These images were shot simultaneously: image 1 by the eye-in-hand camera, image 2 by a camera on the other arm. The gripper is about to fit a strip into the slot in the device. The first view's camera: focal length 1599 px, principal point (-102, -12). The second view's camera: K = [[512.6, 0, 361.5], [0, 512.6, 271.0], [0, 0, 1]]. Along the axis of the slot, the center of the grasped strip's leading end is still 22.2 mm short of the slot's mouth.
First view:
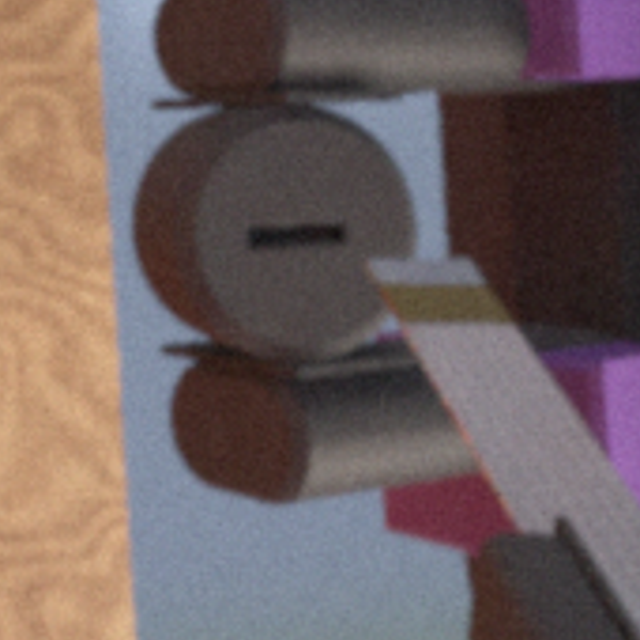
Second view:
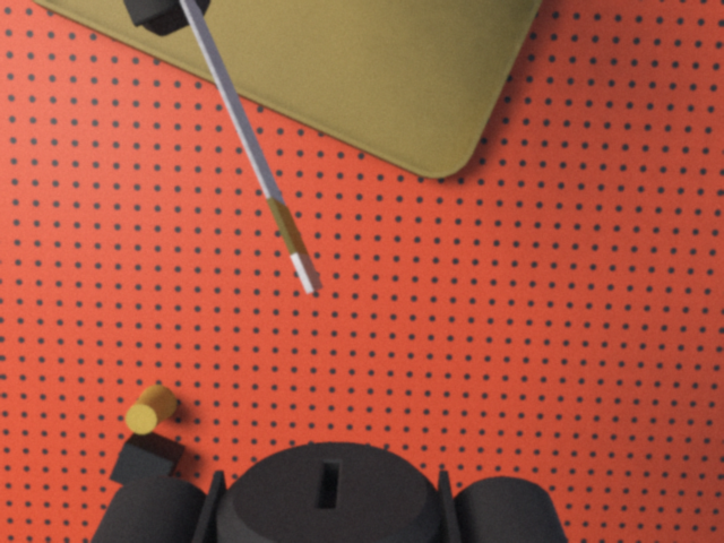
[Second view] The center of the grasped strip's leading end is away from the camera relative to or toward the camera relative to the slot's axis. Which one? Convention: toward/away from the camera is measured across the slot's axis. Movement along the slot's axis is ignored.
Toward

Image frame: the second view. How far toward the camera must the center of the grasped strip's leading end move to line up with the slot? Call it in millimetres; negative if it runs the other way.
-1.3

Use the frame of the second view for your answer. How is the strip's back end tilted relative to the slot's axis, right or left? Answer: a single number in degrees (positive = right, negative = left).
-23.0

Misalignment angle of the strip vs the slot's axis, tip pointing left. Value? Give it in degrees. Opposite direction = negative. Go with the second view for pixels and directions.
-23.0

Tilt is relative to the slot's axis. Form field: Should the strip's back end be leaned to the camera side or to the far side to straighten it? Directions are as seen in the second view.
The back end should be leaned 10.7° to the camera side.

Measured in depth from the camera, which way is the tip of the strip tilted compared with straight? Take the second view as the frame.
Toward the camera

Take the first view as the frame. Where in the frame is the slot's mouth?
(296, 235)

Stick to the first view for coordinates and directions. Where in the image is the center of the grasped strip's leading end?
(417, 263)

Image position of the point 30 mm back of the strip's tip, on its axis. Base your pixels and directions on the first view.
(561, 488)

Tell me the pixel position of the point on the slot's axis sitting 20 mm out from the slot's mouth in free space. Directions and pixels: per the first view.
(388, 247)

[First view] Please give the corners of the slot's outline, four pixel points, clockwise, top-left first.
(246, 226), (344, 222), (345, 243), (247, 247)

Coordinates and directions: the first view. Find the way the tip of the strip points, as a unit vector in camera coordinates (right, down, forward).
[0.00, -0.32, 0.95]

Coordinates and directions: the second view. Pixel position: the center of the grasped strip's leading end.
(316, 290)

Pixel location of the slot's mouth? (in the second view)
(329, 481)

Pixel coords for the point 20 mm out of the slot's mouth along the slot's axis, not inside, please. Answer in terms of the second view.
(327, 308)

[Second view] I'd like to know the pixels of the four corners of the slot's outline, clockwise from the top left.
(324, 460), (339, 460), (335, 507), (317, 507)

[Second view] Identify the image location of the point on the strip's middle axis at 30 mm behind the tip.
(202, 31)

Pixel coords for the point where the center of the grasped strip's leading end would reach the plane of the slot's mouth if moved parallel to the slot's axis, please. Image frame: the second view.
(318, 488)

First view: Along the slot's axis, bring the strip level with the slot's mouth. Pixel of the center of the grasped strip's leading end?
(310, 246)

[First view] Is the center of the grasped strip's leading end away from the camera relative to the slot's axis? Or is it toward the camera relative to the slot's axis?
Away

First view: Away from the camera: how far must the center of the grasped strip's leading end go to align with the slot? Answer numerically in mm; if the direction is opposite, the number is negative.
-1.5
